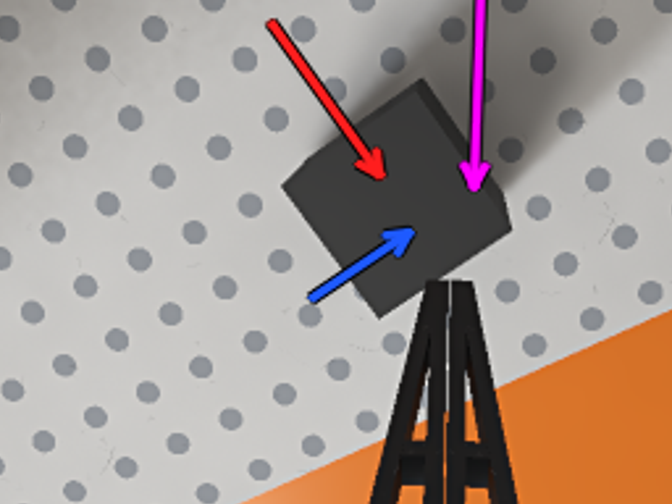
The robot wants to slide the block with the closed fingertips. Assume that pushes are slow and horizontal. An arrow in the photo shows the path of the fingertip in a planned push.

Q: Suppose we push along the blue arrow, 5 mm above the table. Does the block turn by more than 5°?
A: Yes.
